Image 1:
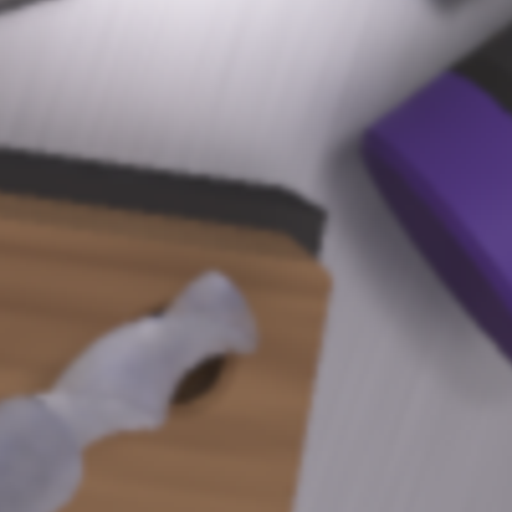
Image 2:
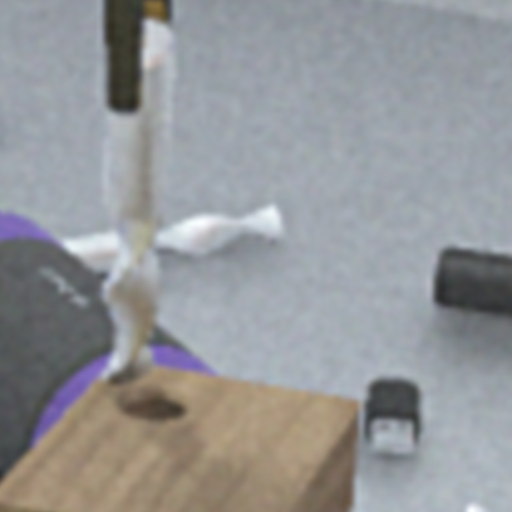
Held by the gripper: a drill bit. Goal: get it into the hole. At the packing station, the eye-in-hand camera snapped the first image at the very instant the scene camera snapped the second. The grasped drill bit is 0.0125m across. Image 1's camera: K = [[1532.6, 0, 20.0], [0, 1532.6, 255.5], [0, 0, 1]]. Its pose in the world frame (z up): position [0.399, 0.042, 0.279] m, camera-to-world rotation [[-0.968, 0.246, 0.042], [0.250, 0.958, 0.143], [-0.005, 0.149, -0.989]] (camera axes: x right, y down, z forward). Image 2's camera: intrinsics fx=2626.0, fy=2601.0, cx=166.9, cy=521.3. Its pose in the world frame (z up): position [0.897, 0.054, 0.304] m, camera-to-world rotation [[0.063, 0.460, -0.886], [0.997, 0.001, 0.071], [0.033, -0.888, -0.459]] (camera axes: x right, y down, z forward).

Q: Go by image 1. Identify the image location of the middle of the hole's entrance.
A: (176, 359)
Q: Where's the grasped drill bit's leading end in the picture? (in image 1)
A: (230, 312)
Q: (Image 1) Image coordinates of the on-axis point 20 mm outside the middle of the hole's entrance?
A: (191, 393)
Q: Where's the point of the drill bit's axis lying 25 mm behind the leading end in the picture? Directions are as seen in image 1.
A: (155, 364)
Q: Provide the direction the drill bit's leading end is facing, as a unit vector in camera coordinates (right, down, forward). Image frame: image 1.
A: [0.48, -0.23, 0.85]
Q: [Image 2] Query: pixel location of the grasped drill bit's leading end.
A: (127, 372)
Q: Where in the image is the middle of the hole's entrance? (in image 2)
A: (154, 404)
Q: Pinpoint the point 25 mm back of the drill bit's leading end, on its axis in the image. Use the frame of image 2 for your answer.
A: (130, 300)
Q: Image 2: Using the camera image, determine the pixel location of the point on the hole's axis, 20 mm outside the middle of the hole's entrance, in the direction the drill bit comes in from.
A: (157, 318)
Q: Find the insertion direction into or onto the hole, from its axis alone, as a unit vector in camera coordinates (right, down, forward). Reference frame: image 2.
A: [-0.03, 0.89, 0.46]
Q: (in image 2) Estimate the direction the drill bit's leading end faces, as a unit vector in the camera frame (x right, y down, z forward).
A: [-0.04, 0.55, 0.83]
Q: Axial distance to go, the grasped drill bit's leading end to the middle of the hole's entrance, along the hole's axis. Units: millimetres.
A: 3.7 mm
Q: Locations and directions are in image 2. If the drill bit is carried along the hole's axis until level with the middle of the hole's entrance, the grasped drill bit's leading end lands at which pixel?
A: (127, 388)
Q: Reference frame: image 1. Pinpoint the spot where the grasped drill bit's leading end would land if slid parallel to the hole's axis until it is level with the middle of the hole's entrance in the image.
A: (226, 307)
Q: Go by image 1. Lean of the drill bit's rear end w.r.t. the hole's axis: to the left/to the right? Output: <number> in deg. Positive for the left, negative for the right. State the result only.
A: 28
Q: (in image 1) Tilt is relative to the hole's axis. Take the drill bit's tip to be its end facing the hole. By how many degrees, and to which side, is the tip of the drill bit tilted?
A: 28° to the right
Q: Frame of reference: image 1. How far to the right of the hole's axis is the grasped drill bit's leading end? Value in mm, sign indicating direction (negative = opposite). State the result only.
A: 6.8
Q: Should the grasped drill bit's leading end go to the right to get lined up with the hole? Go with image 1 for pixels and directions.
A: No
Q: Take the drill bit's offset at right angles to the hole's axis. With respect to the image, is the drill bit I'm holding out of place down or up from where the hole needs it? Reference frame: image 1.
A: up
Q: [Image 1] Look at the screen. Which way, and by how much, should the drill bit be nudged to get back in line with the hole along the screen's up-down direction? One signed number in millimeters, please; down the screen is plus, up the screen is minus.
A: +7.4 mm
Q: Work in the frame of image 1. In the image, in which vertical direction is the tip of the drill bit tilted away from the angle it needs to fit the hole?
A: Up
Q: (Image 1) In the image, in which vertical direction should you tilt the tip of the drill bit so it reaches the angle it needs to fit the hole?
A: Down
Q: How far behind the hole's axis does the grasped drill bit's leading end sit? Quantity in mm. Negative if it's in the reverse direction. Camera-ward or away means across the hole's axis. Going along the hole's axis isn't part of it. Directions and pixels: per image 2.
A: 8.0
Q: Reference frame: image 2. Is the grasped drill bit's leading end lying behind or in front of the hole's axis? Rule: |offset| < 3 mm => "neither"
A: Behind
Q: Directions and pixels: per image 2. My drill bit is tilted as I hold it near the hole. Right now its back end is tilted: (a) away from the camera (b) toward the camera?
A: b
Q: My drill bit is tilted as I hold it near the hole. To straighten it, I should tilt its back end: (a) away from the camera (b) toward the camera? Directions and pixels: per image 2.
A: a
